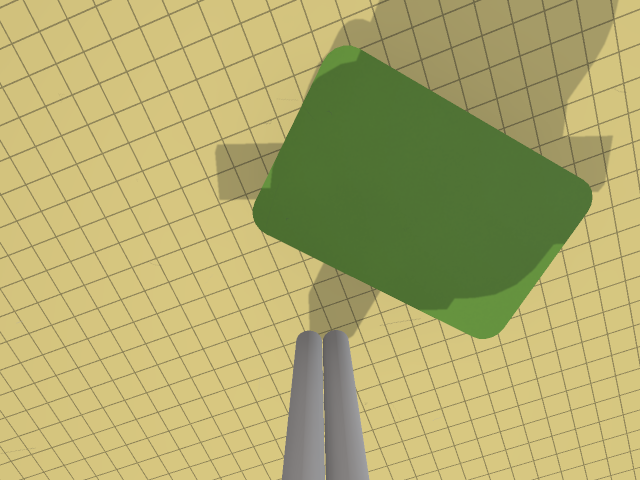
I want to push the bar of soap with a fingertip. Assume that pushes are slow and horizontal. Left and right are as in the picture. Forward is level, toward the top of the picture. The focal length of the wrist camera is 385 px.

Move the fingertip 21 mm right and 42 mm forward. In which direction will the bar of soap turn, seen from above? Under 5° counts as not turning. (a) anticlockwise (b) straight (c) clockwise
b

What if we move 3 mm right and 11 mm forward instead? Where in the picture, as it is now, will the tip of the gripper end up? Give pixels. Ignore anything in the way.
[330, 329]
